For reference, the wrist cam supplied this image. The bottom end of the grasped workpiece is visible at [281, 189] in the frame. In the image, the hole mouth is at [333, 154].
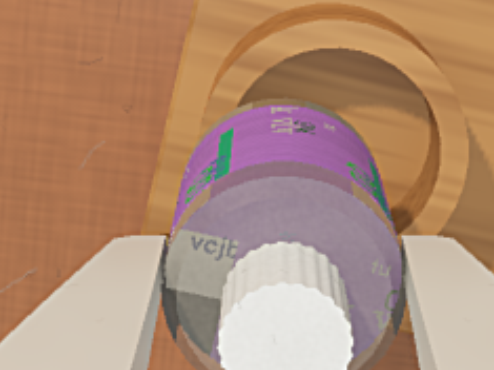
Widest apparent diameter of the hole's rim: 216 px
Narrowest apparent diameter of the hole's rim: 207 px
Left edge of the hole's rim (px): [225, 162]
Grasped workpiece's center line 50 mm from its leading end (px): [285, 338]
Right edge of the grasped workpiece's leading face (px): [366, 183]
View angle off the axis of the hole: 15 deg
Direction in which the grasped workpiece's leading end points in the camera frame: [-0.01, -0.27, 0.96]

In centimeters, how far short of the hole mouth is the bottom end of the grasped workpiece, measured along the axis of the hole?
Unclear from nearly end-on: probably 0.6 to 2.6 cm. A side view would help.
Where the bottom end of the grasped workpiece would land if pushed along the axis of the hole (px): [281, 171]

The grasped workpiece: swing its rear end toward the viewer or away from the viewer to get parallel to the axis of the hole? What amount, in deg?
Toward, 3 deg

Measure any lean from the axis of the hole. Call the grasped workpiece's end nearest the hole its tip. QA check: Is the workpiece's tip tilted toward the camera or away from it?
The tip is tilted 3° toward the camera.

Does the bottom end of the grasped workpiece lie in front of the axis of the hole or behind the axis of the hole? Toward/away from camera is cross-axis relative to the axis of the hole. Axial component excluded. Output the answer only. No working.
Behind

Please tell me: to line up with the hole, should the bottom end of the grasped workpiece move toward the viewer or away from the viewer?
Toward

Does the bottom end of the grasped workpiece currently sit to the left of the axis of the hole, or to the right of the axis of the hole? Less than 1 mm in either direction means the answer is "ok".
Left
